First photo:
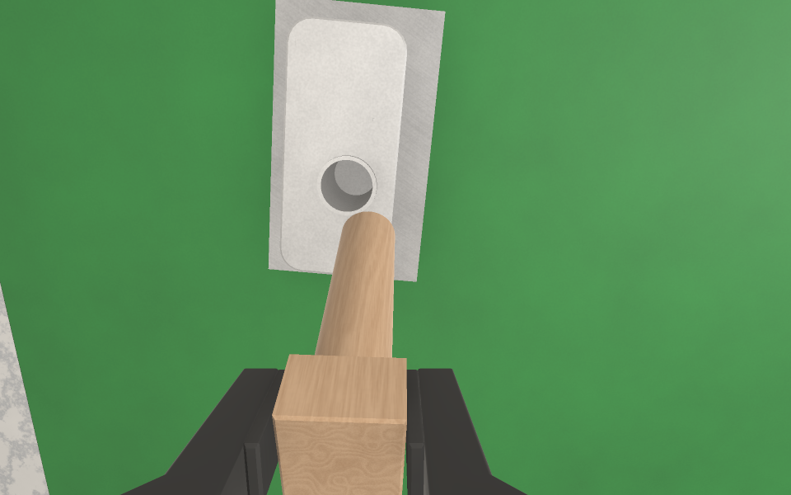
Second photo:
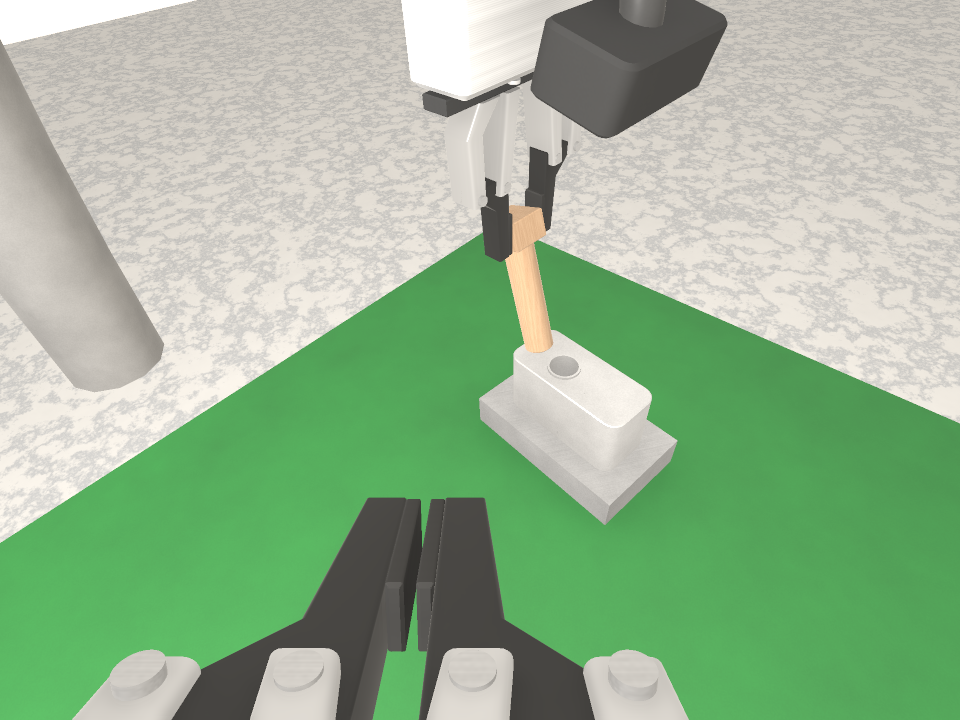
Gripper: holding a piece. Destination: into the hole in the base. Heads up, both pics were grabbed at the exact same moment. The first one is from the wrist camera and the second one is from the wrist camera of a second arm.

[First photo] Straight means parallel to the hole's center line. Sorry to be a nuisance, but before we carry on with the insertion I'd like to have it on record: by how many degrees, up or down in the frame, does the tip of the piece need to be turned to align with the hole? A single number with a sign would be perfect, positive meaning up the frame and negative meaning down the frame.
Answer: -16°

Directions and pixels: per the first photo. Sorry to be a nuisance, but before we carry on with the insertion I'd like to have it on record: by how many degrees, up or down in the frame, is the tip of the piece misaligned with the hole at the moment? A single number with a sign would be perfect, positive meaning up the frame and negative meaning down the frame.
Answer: +16°

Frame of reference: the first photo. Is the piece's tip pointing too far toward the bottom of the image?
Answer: No

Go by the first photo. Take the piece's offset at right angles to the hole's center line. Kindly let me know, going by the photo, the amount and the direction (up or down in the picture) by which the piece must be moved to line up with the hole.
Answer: Up, 12.6 mm

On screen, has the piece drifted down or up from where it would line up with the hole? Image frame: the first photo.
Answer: Down

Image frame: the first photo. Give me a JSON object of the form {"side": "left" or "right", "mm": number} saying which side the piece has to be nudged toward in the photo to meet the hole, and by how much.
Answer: {"side": "left", "mm": 7.6}

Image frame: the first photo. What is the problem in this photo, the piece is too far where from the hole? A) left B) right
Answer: B
